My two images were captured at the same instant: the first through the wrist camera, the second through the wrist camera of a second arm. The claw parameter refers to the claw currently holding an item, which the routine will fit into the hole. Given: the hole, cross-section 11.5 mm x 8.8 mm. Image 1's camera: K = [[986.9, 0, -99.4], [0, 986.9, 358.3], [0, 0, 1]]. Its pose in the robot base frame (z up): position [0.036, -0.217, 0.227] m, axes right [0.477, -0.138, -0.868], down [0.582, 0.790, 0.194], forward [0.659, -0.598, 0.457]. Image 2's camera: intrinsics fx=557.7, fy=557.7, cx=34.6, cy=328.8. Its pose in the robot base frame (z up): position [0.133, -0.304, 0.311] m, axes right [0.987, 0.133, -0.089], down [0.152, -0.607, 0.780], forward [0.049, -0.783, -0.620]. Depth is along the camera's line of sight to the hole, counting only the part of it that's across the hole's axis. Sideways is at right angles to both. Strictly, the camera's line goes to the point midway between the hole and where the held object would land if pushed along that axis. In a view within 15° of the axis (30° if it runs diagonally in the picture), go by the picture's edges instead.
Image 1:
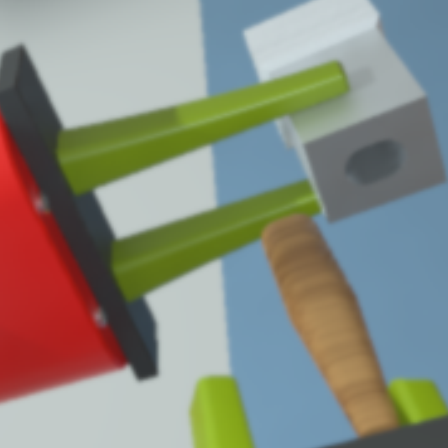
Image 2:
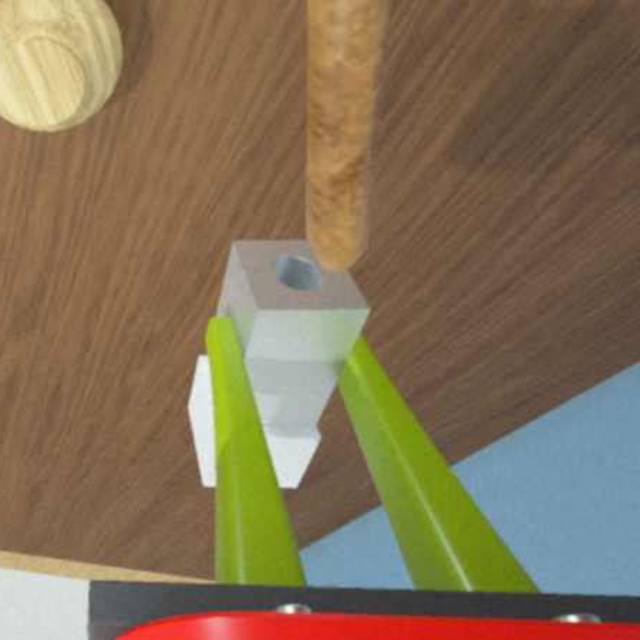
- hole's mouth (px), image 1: (375, 163)
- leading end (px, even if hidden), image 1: (286, 229)
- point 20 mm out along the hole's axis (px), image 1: (404, 214)
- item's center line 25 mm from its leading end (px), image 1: (307, 274)
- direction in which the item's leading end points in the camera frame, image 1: [0.21, -0.42, 0.88]
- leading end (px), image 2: (335, 259)
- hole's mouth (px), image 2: (296, 272)
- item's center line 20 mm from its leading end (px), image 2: (341, 139)
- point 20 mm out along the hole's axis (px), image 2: (326, 182)
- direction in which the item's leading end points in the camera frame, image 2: [0.30, 0.72, 0.63]
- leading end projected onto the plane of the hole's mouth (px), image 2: (304, 340)
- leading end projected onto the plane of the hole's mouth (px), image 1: (269, 184)
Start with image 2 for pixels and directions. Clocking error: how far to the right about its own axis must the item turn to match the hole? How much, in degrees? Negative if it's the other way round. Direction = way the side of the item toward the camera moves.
2
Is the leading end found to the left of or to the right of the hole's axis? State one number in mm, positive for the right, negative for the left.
5.2
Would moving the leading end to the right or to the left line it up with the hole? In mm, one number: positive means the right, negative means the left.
-5.2
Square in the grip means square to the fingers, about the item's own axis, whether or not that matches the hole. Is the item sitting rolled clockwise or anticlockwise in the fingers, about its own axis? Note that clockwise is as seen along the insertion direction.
anticlockwise
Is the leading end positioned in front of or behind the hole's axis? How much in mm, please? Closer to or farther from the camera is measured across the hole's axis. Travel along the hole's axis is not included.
19.5 mm in front
